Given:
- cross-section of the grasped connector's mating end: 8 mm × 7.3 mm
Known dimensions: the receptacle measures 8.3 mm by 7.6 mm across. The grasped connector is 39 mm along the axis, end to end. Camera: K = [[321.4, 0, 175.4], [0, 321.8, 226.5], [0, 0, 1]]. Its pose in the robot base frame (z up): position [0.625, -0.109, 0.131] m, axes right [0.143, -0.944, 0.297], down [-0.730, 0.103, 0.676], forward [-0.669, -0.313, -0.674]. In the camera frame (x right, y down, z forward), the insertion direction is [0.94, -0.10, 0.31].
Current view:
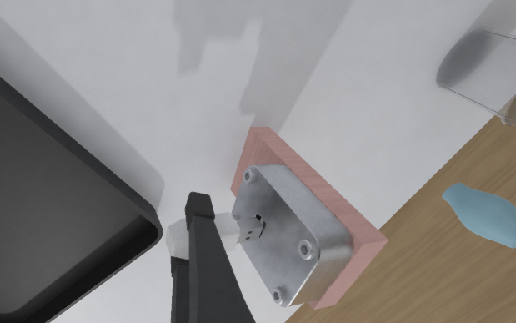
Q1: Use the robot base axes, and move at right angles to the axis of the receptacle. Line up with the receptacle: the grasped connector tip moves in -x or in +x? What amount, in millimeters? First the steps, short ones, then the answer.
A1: Move down in the image ≈ -0.9 mm, along [-0.69, 0.00, 0.72]
Move away from the camera ≈ -1.0 mm, along [-0.72, 0.00, -0.69]
x: -0.9 × -0.69 + -1.0 × -0.72 = 1.3 mm
=> +x, 1.3 mm
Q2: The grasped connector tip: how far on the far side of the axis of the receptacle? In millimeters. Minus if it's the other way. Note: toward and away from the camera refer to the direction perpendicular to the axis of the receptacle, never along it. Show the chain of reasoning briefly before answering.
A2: Leading end at x=257, y=227, receptacle at x=258, y=224
Gap along the axis ≈ 0.4 mm
Pushed straight in, it lands at x=257, y=227
Its miss has a component of 1.3 px away from the camera
Scale that way ≈ 1.31 px/mm
Offset = 1.3 / 1.31 = 1.0 mm
=> 1.0
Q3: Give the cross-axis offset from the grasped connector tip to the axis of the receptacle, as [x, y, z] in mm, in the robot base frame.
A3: [1.3, 0.0, 0.0]
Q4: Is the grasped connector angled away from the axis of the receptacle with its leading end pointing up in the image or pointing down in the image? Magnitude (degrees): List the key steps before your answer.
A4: Leading end at x=257, y=227
30 mm back along its center line: x=191, y=237
If it were straight, that would be at x=191, y=234
The difference has a component of 3.0 px down in the image
At about 2.51 px/mm, that's 3.0 / 2.51 = 1.2 mm
Its rear end leans asin(1.2 / 30) = 2° that way, so its leading end points up in the image
=> Up, 2 deg
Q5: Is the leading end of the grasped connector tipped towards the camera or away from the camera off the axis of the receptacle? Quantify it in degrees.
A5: Towards, 2 deg
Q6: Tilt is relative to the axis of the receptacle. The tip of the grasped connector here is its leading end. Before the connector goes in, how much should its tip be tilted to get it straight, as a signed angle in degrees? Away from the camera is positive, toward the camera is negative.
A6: +2°
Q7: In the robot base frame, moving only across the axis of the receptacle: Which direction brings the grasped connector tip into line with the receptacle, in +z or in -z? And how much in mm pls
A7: 0.0 mm
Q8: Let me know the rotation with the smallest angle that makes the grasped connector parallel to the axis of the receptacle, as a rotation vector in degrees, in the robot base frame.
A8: [0, 0, -3]
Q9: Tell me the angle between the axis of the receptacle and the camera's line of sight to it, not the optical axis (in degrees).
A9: 57 deg
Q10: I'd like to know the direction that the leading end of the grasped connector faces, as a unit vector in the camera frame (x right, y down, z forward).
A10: [0.95, -0.14, 0.28]
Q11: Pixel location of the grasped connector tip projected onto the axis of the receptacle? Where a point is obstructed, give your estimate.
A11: x=257, y=224
